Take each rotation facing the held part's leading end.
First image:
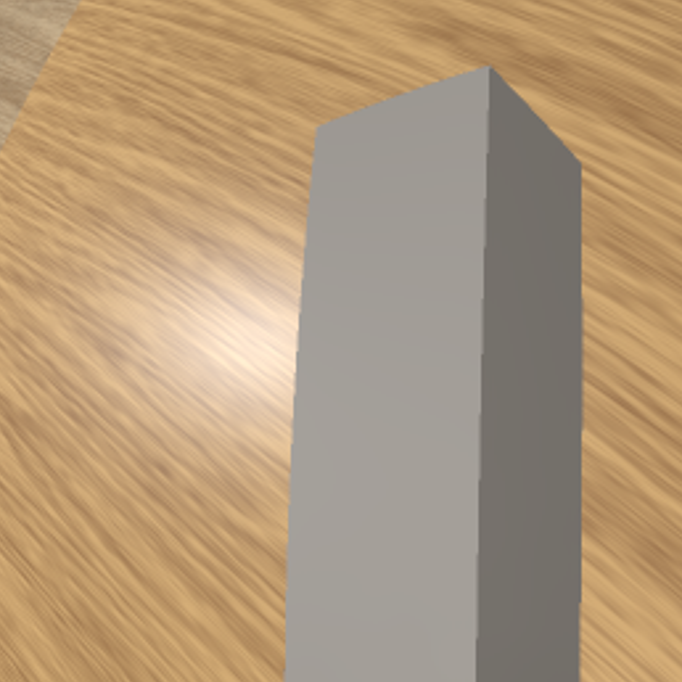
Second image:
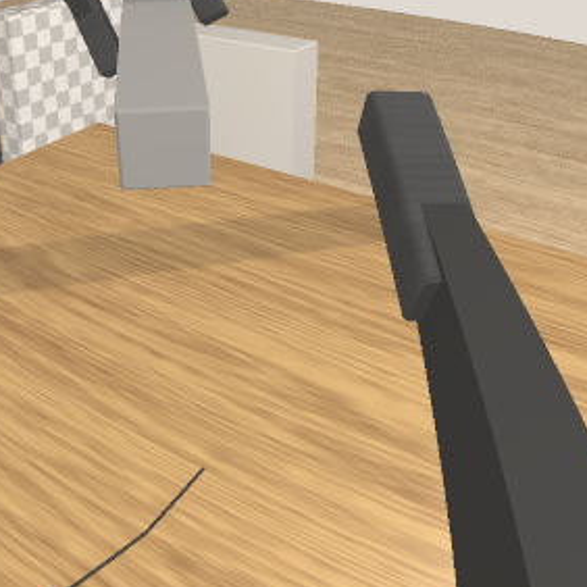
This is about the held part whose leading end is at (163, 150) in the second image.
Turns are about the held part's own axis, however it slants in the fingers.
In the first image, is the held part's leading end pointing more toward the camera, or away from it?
Away
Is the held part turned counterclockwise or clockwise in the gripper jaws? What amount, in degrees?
Clockwise, 27 deg
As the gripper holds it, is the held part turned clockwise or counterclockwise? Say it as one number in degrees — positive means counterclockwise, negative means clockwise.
-27
